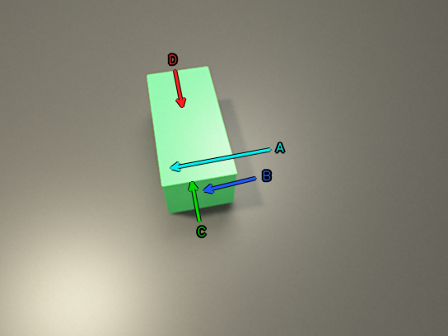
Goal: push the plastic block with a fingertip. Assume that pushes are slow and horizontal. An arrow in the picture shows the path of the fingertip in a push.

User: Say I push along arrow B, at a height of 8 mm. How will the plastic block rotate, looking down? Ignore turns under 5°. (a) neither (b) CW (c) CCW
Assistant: b
